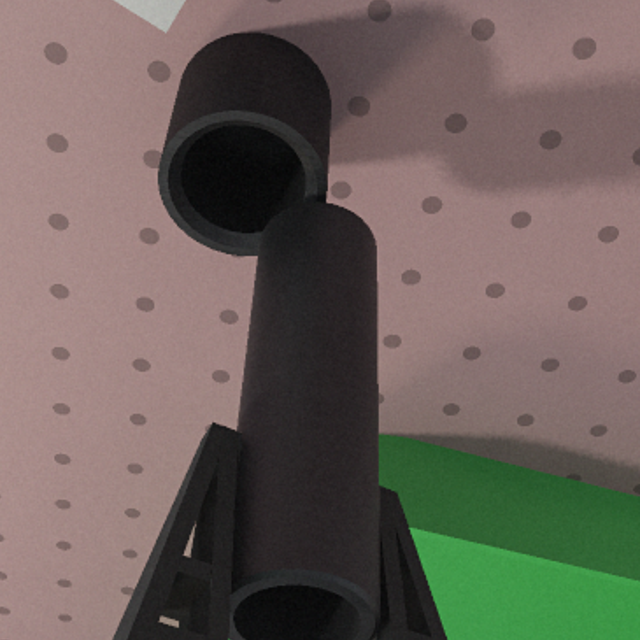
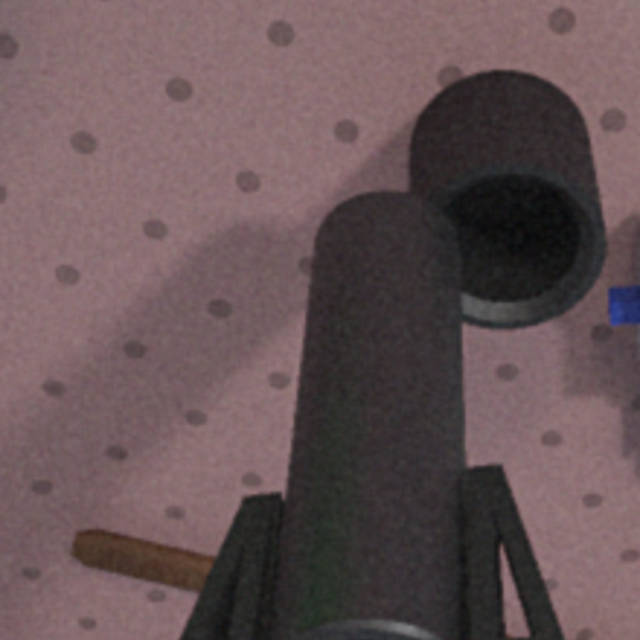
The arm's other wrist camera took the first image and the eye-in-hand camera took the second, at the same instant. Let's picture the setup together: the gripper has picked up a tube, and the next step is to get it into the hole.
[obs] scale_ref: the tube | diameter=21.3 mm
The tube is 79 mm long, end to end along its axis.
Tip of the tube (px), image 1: x=317, y=252
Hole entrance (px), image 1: x=242, y=187
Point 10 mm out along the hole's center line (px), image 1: x=237, y=221
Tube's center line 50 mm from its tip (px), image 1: x=306, y=457
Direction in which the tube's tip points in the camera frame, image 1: [0.02, -0.72, 0.69]
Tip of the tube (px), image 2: x=386, y=253
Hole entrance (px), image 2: x=506, y=250
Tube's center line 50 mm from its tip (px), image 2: x=376, y=495
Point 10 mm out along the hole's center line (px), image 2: x=509, y=290
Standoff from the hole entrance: 2.2 mm
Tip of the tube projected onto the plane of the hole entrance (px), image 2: x=387, y=245
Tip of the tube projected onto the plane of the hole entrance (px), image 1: x=318, y=244
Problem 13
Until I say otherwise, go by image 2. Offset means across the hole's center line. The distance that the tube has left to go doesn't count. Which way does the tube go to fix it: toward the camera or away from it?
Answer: Away from the camera, 1.4 mm.
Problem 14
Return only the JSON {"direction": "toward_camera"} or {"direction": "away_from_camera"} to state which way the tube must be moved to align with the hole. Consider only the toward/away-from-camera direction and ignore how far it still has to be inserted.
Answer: {"direction": "away_from_camera"}
